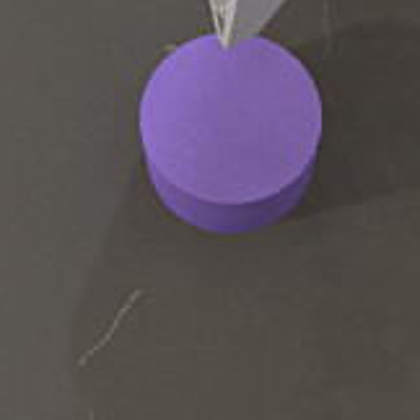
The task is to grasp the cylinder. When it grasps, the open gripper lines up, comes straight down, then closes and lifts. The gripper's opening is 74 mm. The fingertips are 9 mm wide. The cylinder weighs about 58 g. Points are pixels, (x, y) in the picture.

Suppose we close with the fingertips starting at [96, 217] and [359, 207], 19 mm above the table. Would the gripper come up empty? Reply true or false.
true
